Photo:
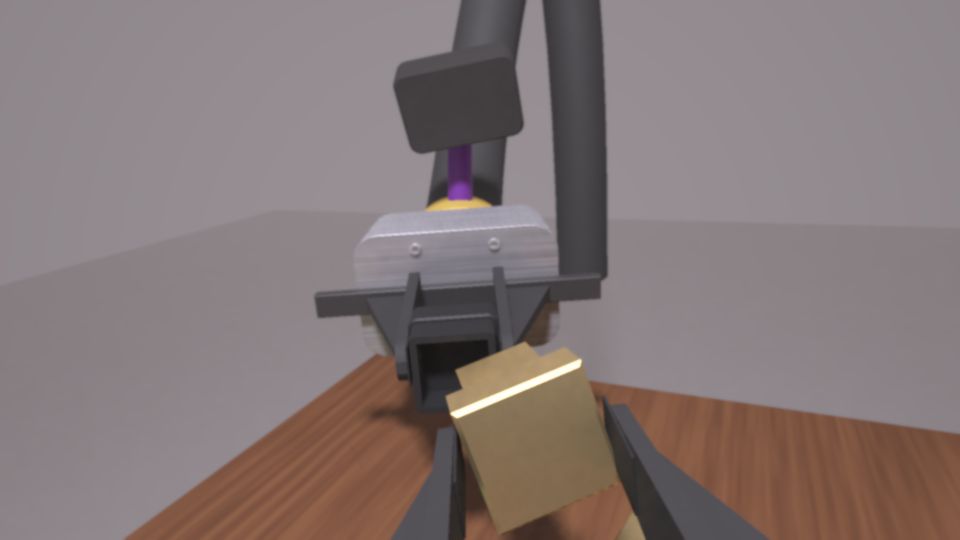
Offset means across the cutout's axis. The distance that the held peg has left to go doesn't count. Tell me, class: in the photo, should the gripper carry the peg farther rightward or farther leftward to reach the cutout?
It should carry it farther leftward.

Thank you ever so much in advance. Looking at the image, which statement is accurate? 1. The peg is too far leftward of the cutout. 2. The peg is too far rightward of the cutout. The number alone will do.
2

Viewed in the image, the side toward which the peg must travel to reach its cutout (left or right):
Left

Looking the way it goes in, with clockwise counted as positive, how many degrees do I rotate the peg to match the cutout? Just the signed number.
+16

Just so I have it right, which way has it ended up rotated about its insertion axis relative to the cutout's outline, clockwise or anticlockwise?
Anticlockwise

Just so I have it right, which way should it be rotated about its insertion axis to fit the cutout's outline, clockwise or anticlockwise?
Clockwise

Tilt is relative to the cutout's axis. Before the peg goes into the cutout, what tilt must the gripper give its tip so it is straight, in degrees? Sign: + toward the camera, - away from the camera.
+10°

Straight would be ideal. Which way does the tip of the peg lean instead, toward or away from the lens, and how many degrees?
Away from the lens, 10°

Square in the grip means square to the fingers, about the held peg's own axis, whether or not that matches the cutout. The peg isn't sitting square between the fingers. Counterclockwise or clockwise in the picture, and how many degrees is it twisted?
Counterclockwise, 12°

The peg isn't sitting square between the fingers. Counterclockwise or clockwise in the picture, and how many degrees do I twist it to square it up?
Clockwise, 12°

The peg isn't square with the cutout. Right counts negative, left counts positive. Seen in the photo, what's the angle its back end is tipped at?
-8°

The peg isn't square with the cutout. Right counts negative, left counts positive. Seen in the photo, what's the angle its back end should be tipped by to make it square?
8°

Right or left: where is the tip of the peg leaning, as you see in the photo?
left
